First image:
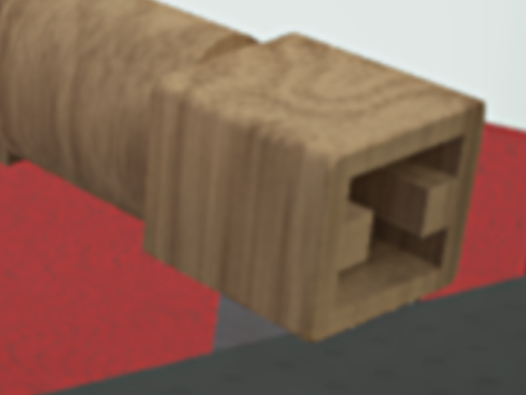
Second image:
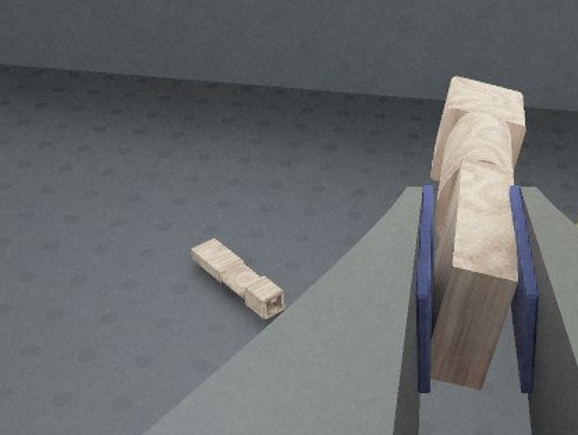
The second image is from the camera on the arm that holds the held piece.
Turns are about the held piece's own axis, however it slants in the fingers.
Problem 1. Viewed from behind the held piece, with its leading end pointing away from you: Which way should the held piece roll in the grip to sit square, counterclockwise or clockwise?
counterclockwise
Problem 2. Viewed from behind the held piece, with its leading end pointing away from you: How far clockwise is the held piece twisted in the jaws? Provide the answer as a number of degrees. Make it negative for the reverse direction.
14
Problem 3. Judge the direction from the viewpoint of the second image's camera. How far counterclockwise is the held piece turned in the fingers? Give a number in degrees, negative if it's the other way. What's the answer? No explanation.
-14
